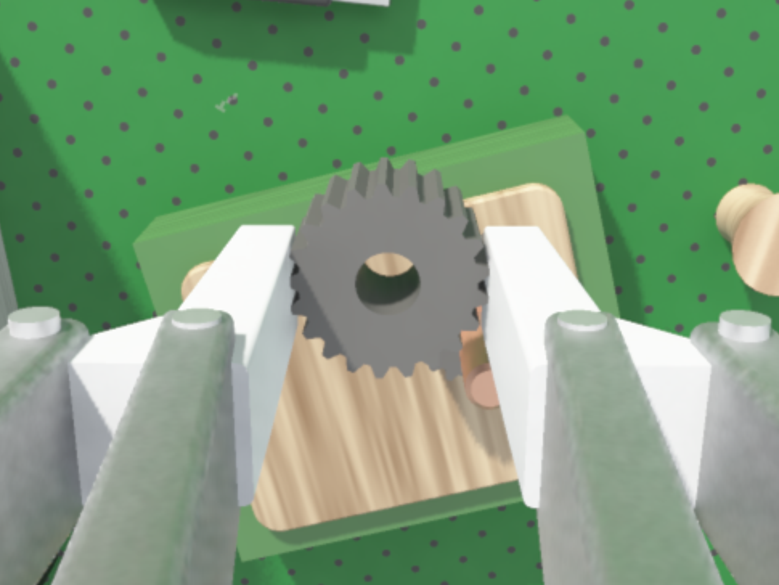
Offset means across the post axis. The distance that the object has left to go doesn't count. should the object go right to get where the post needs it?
yes

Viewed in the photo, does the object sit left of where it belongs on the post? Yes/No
Yes

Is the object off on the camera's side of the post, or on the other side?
the camera's side
